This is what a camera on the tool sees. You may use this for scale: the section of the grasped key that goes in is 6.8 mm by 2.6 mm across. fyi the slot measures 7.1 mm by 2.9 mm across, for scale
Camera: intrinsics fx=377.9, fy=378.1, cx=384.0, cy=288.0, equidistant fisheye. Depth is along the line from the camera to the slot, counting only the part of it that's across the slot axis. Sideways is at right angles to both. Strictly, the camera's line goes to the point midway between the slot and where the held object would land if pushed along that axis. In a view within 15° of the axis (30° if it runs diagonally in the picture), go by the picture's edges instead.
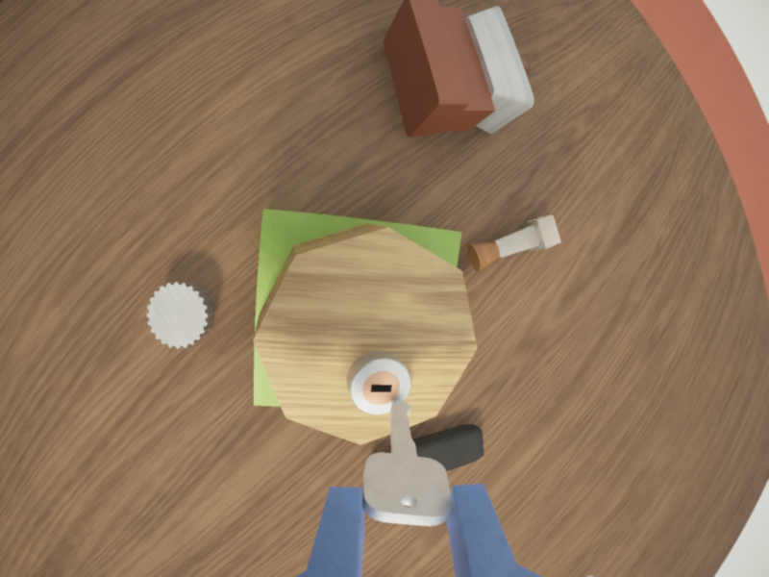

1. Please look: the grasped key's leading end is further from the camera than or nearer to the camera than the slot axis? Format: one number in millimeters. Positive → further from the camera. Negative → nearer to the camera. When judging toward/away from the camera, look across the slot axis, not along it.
8.3

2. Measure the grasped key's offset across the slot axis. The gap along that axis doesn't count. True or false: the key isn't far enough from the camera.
False

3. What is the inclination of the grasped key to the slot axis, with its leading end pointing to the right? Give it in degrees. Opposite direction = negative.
14.8

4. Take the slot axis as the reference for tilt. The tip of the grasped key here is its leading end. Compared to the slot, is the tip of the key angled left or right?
Right.

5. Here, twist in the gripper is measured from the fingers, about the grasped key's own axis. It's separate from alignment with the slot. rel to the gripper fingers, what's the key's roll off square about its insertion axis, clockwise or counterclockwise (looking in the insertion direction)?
clockwise

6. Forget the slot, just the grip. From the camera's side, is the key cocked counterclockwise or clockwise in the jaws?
clockwise

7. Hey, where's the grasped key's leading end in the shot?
[400, 403]

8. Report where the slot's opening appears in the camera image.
[381, 388]

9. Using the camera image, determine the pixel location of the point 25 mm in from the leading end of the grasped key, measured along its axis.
[403, 451]

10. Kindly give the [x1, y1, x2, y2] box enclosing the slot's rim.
[370, 384, 392, 392]

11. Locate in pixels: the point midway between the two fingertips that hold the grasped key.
[406, 507]

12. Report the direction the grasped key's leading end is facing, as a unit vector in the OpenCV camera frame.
[0.00, -0.28, 0.96]

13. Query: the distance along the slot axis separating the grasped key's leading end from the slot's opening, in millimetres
1.2 mm

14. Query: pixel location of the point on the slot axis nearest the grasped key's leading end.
[382, 389]

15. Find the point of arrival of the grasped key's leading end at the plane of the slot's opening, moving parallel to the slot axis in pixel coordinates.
[399, 401]
